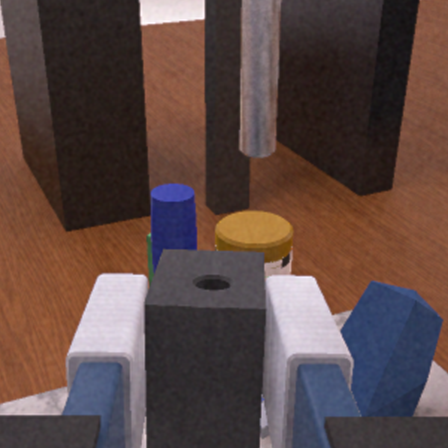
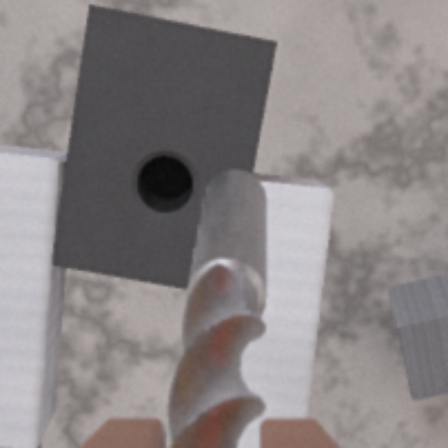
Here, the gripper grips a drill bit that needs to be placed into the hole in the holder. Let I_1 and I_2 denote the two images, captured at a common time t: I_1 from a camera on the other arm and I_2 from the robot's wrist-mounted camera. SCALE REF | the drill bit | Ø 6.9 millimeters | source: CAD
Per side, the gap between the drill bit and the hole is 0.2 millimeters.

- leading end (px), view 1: x=257, y=152
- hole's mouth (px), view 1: x=213, y=282
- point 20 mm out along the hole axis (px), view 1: x=214, y=186
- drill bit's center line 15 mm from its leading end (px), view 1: x=259, y=74
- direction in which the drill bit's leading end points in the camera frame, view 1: [0.01, 0.86, 0.51]
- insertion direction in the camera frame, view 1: [-0.01, 0.93, 0.38]
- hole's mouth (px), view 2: x=164, y=184
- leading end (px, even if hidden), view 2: x=235, y=199
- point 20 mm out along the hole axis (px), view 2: x=160, y=200
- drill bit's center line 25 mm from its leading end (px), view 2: x=229, y=264
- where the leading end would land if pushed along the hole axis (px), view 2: x=231, y=179
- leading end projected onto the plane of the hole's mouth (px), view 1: x=252, y=279
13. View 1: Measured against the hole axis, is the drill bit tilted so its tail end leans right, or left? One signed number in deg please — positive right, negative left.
-1.0
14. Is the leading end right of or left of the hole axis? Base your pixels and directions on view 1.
right
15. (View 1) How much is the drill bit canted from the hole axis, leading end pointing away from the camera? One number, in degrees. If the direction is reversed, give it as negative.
+8.2
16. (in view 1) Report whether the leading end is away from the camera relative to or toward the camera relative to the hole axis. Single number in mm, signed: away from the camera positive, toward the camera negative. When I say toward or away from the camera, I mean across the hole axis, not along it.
+2.1
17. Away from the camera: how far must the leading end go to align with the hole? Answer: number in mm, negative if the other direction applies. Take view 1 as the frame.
-2.1
